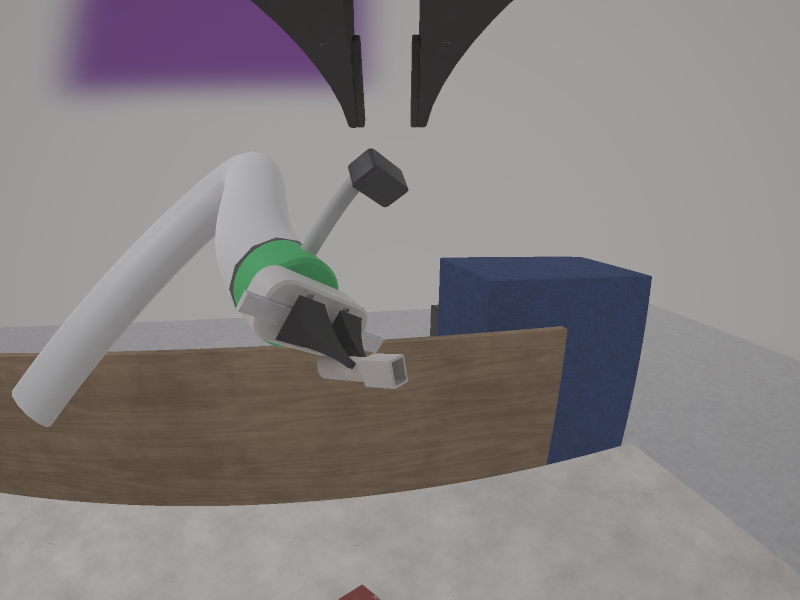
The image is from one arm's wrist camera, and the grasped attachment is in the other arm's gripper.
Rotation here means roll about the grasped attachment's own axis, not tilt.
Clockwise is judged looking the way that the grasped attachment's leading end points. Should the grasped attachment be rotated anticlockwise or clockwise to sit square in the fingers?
Anticlockwise
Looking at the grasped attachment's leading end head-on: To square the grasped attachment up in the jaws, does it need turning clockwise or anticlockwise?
Clockwise
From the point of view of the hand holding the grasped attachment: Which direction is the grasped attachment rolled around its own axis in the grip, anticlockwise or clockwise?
Clockwise
